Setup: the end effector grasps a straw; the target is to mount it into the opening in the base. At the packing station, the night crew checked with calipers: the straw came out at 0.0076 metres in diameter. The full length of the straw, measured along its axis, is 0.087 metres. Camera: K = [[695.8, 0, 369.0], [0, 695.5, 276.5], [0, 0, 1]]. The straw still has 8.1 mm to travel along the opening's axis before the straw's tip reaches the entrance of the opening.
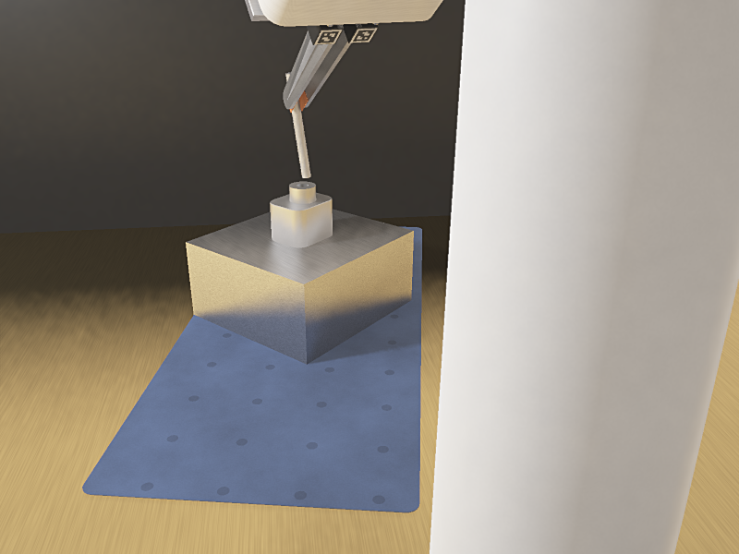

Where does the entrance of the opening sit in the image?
(302, 185)
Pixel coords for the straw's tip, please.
(306, 176)
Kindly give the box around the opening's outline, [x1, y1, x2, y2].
[296, 183, 308, 187]
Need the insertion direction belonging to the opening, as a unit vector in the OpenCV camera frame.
[-0.01, 0.91, 0.41]
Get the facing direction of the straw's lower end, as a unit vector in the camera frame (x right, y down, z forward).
[0.10, 0.87, 0.48]
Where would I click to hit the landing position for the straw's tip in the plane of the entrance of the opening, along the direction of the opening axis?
(306, 185)
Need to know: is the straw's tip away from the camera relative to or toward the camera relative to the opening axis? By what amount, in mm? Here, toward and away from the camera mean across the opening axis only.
Unclear from this view: probably between 4.0 mm toward and 8.0 mm away. A closer look or another angle would help.
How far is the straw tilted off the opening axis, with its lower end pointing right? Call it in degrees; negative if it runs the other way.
6.7
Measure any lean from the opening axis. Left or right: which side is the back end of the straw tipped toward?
Left
